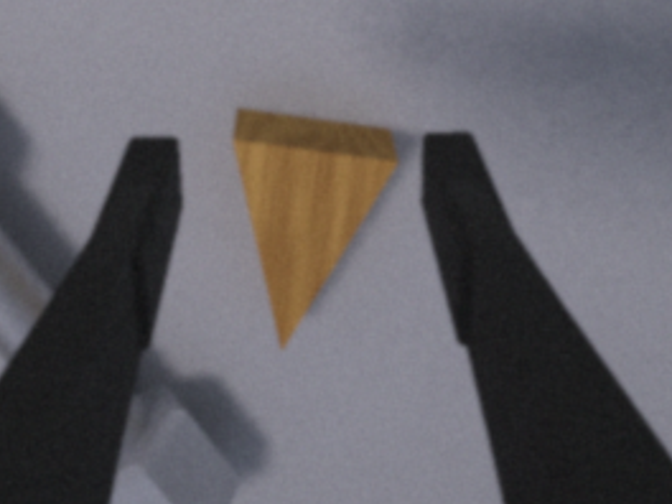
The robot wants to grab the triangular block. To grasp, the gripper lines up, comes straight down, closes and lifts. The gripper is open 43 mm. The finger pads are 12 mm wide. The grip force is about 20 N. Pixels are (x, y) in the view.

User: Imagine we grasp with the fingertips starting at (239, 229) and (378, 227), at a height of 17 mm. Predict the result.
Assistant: It's held firmly, and lifts cleanly.
